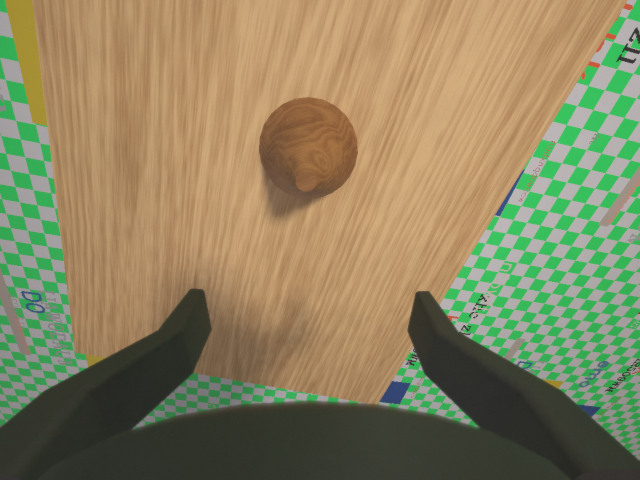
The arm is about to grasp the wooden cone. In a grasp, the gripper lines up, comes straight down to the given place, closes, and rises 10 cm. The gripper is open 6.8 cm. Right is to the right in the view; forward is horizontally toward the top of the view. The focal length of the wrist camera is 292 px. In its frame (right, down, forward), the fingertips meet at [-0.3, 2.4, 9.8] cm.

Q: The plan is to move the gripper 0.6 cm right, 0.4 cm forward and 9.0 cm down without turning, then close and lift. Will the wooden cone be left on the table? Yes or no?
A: Yes

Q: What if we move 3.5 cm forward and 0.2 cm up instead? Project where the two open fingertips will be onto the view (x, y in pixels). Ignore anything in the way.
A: [182, 216] and [432, 220]

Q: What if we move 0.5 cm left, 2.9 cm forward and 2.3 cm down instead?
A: [199, 205] and [388, 208]

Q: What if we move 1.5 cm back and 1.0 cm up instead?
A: [206, 365] and [413, 365]

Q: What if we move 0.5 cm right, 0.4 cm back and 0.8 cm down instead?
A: [232, 303] and [417, 305]
